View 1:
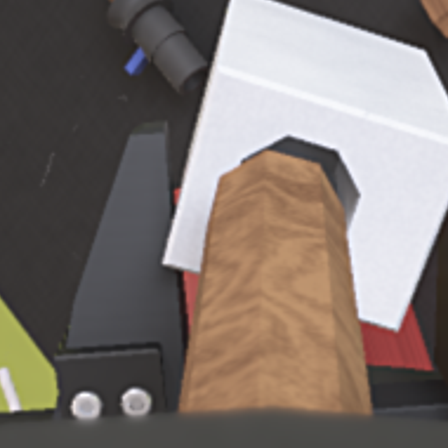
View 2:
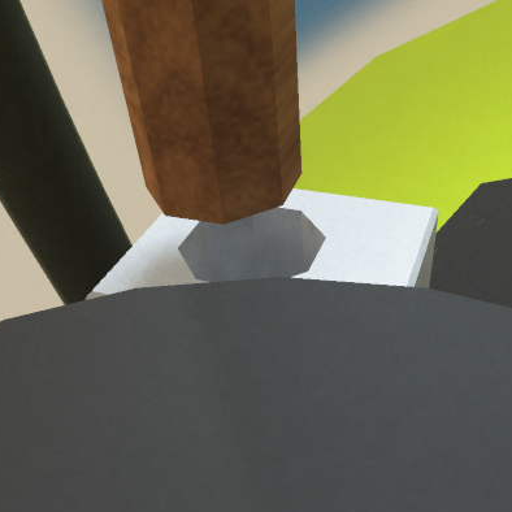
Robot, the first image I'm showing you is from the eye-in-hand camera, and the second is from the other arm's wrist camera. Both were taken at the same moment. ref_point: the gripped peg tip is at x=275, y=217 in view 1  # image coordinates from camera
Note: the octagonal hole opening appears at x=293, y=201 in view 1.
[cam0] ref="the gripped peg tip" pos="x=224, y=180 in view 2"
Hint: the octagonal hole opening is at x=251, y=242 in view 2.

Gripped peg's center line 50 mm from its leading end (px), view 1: x=273, y=389
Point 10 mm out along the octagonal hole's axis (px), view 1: x=294, y=224
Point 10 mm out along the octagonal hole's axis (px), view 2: x=244, y=176
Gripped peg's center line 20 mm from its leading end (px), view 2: x=200, y=12
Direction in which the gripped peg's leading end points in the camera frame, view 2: [0.06, 0.74, 0.67]
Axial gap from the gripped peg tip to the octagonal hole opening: 9 mm
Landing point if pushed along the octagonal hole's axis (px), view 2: x=232, y=239
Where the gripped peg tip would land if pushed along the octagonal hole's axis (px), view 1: x=275, y=196
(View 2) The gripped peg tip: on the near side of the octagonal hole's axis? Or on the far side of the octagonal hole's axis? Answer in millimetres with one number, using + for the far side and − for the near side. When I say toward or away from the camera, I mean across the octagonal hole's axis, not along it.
1
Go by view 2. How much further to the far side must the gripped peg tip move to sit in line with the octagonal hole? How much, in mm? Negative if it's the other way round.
-1
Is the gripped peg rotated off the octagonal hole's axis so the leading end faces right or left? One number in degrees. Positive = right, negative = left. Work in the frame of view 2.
0
